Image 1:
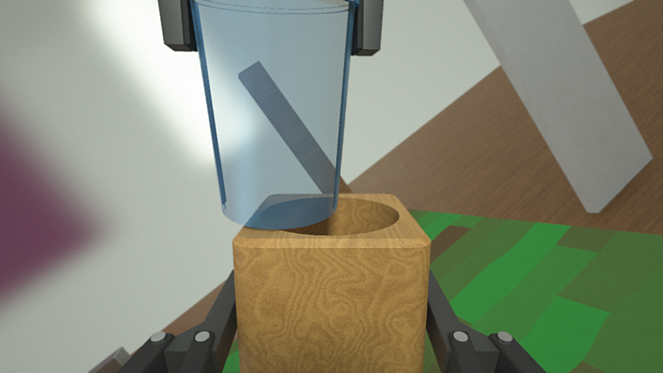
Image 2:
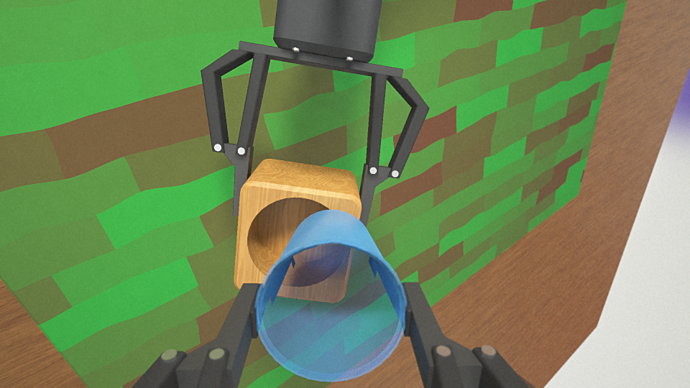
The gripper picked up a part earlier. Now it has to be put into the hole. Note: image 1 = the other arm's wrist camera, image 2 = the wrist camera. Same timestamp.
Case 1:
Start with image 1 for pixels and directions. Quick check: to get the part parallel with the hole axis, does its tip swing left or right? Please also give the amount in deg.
1° right
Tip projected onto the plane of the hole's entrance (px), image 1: (281, 213)
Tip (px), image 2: (331, 249)
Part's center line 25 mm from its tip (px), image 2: (331, 263)
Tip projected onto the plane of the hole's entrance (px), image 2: (331, 245)

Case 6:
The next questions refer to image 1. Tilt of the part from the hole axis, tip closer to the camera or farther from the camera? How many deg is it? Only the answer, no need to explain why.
8° farther

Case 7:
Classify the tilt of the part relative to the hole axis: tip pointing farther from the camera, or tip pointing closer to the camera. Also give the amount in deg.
8° farther
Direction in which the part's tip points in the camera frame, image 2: [-0.03, -0.18, 0.98]
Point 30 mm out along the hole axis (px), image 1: (329, 145)
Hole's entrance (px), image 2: (297, 244)
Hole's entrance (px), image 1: (329, 212)
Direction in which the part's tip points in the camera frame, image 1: [-0.02, 0.94, 0.35]
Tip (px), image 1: (281, 203)
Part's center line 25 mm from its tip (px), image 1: (279, 148)
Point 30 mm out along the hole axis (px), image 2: (292, 268)
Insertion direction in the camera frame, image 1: [0.00, 0.98, 0.21]

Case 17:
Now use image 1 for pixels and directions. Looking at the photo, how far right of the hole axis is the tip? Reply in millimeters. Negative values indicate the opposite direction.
-21.4

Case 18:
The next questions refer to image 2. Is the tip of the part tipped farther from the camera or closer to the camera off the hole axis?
Farther

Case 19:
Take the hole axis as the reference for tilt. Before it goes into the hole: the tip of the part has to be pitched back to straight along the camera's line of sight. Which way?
Toward the lens

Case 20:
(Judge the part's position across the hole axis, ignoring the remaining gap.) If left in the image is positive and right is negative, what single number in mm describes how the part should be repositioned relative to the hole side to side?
+21.4 mm

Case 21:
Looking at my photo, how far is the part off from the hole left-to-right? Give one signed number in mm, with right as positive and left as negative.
+21.4 mm
